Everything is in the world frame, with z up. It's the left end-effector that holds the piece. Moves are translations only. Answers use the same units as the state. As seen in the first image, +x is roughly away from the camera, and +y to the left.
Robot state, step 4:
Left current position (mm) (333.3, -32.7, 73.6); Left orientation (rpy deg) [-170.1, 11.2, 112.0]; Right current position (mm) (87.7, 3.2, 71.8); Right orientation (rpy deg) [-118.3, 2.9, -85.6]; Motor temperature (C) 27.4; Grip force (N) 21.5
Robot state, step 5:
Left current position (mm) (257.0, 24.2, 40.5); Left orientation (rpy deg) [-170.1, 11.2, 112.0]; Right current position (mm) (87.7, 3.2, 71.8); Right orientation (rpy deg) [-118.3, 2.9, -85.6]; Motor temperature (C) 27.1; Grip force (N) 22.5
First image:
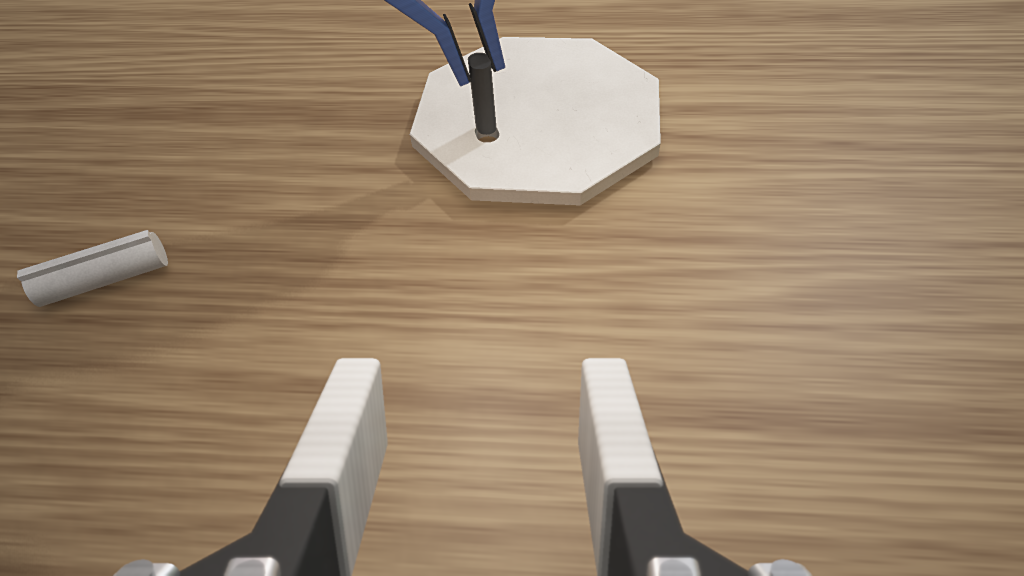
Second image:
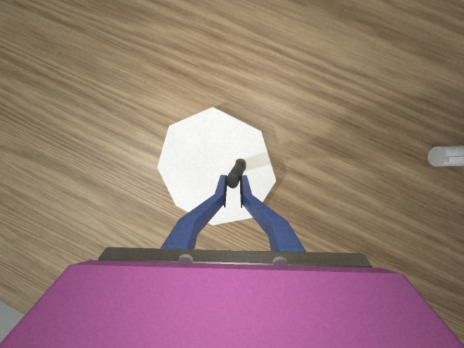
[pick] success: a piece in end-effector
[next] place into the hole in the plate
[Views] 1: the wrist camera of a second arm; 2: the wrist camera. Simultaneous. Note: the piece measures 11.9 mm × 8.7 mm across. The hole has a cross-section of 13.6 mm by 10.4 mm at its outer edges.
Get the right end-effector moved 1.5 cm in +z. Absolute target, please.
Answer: (87.7, 3.2, 86.8)
